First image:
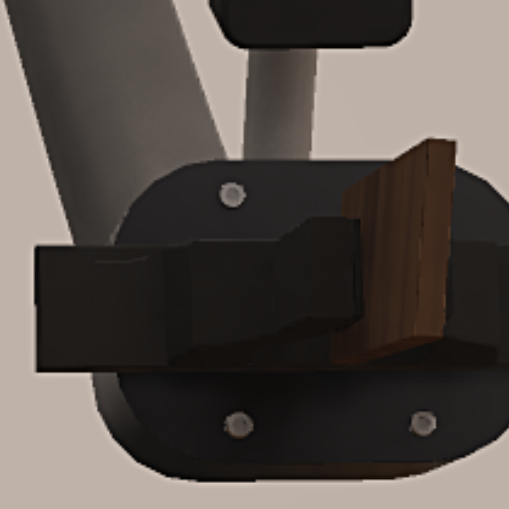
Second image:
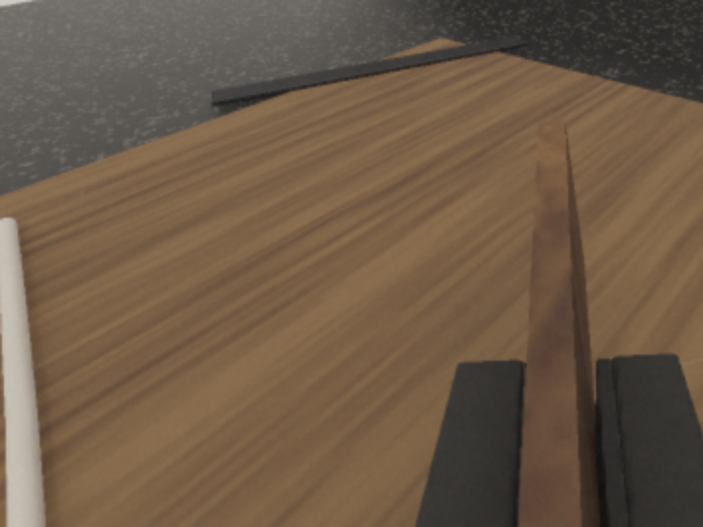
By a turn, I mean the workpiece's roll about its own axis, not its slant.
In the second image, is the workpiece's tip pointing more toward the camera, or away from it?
away

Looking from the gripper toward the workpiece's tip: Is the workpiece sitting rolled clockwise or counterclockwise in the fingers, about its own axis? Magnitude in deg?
6° counterclockwise

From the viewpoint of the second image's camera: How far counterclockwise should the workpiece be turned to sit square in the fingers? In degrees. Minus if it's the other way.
-6

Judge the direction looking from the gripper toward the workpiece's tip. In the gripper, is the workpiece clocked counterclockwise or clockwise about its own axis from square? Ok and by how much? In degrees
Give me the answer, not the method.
6° counterclockwise
